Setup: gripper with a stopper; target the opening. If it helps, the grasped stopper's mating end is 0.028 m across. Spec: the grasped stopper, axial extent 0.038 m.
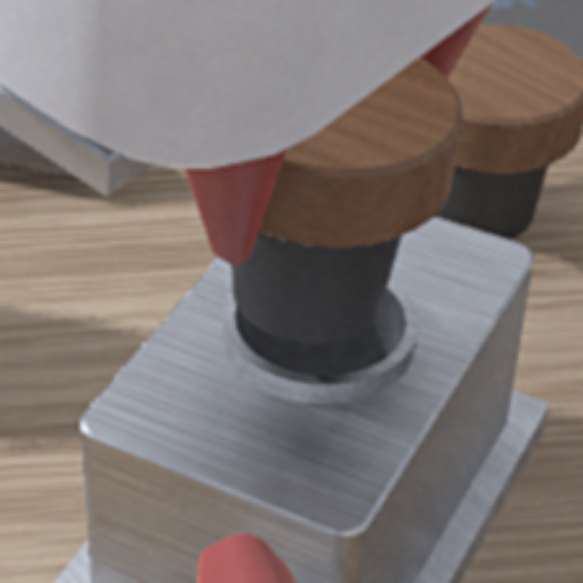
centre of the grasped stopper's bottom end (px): [307, 293]
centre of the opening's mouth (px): [320, 317]
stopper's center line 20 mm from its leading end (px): [319, 193]
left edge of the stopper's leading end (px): [232, 286]
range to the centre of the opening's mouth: 28.3 cm
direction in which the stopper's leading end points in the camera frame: [-0.05, 0.78, 0.63]
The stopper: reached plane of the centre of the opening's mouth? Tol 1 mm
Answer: no
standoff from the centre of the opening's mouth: 7.8 mm
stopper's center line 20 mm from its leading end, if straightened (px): [312, 194]
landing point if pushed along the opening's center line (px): [305, 329]
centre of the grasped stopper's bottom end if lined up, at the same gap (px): [322, 281]
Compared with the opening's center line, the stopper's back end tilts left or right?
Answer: right
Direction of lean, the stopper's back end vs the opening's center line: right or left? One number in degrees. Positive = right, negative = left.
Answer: +3
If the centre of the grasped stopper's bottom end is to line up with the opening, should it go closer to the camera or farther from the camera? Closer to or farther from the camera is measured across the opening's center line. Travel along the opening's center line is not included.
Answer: farther
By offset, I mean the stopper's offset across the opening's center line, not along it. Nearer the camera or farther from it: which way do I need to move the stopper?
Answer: Farther from it.
